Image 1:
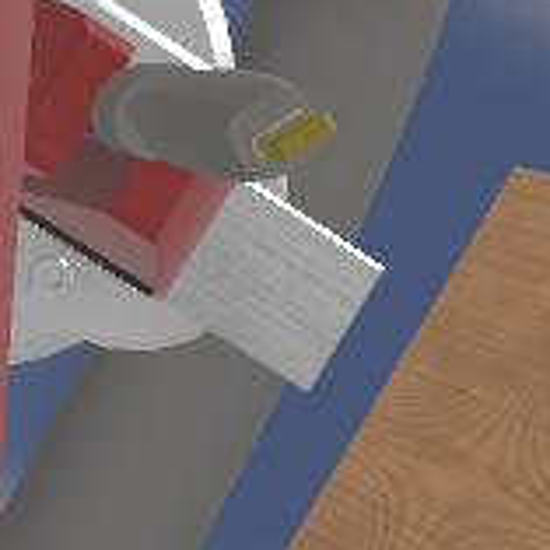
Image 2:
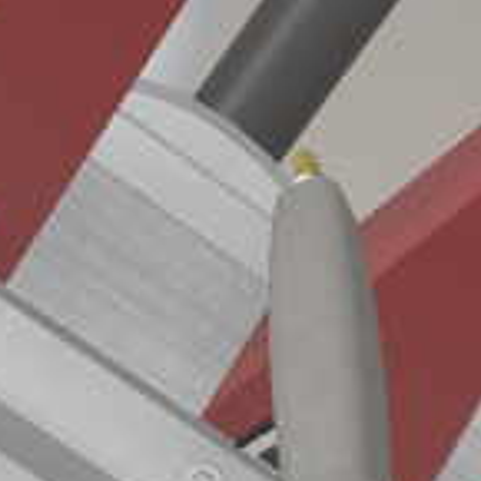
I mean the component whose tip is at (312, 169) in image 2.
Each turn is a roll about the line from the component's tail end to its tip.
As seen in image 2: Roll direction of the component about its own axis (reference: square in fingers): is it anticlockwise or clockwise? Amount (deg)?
Anticlockwise, 26.7 degrees
